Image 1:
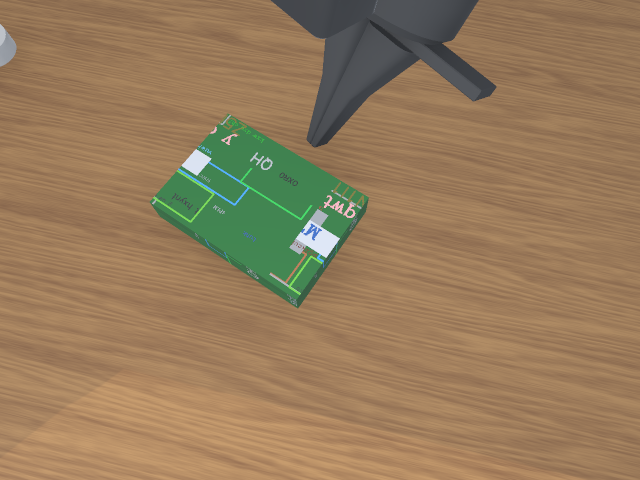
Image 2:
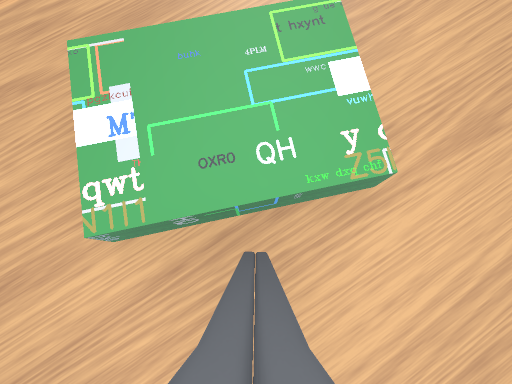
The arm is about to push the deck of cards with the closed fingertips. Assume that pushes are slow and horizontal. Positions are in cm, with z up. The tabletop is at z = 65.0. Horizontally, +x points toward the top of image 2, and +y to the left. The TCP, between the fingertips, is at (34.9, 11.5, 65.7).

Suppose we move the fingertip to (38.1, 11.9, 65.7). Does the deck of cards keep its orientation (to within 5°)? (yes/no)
yes
